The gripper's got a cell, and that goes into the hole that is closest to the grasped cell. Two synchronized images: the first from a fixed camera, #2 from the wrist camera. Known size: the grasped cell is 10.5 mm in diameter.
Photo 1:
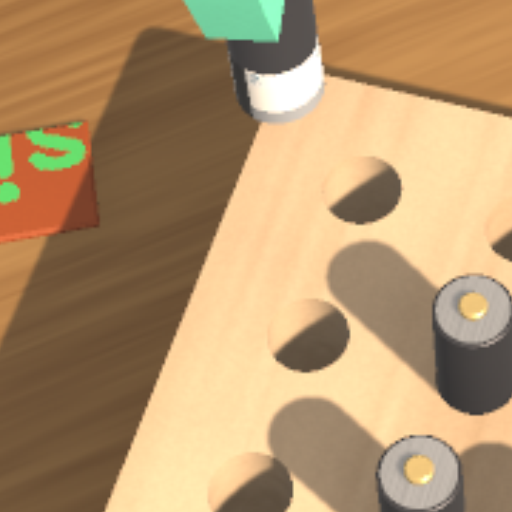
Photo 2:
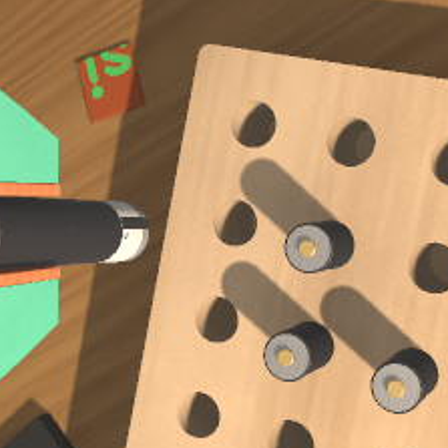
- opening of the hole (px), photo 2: (234, 222)
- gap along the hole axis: 58 mm
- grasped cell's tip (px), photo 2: (123, 231)
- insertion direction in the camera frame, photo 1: [0.02, 0.66, 0.75]
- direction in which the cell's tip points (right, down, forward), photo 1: [0.05, 0.68, 0.73]
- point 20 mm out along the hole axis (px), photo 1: (297, 255)
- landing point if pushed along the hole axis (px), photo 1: (314, 336)

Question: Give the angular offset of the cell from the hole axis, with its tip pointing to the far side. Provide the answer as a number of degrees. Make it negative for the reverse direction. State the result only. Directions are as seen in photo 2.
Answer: -1
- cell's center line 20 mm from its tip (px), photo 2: (62, 231)

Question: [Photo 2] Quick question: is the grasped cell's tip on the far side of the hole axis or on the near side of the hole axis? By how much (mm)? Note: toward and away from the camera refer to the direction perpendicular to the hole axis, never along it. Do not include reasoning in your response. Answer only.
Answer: near side, 1 mm

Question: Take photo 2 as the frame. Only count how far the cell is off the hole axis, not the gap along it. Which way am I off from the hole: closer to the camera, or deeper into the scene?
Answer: Closer to the camera.
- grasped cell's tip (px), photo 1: (280, 88)
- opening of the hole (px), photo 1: (308, 335)
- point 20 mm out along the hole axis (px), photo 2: (201, 225)
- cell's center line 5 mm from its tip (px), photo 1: (276, 63)
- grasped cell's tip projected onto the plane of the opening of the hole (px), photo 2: (238, 223)

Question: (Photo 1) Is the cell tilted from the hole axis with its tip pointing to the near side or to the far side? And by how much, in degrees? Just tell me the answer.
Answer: near side, 2°
